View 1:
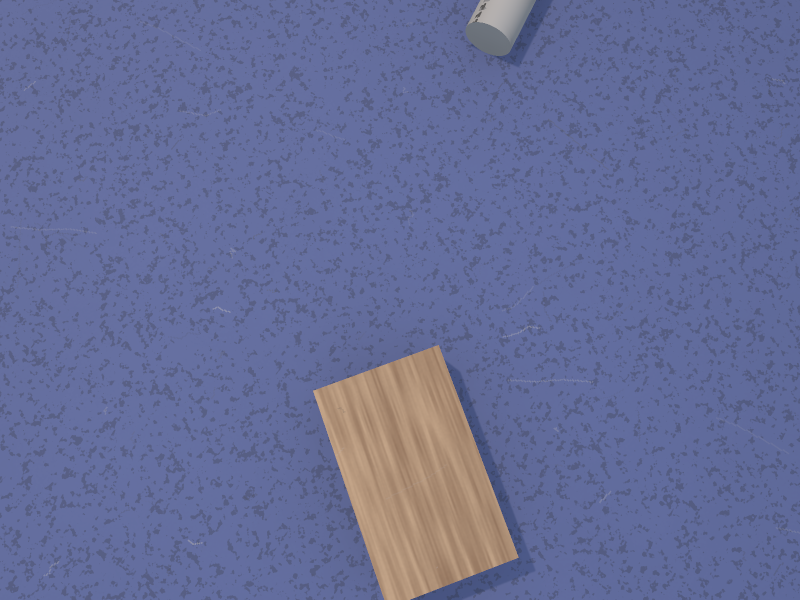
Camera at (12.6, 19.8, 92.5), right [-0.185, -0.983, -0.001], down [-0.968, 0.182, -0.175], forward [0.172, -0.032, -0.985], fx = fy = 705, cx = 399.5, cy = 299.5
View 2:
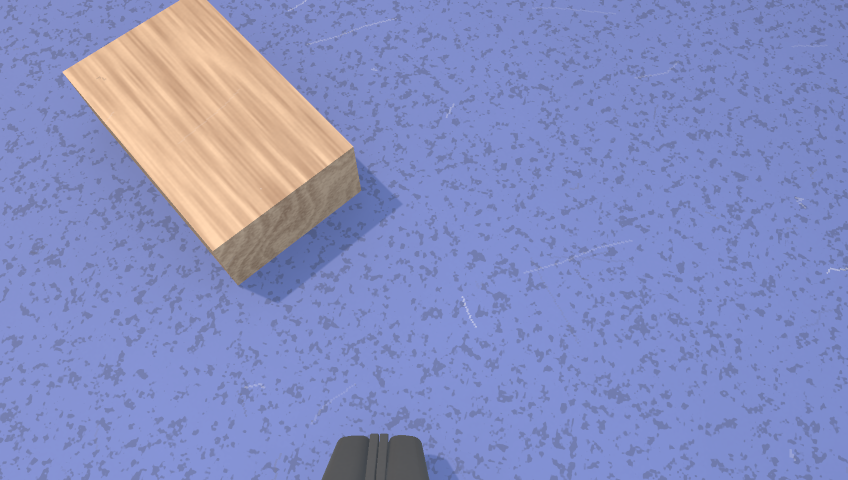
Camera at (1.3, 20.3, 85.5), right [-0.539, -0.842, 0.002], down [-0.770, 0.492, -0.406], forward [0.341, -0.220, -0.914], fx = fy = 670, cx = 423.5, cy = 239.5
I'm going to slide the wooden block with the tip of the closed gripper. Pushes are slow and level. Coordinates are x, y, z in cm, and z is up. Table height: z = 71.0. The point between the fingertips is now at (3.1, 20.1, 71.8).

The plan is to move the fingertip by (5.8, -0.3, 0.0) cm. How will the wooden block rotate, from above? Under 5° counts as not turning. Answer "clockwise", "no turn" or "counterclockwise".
no turn

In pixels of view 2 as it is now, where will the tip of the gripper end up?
(258, 214)

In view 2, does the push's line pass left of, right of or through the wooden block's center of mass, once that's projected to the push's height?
Through it

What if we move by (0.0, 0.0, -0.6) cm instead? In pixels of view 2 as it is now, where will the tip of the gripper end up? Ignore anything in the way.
(381, 450)

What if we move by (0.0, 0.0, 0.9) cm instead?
(376, 440)

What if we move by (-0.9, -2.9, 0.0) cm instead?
(525, 403)

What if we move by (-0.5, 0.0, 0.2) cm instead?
(393, 465)

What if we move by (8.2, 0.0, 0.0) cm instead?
(202, 145)
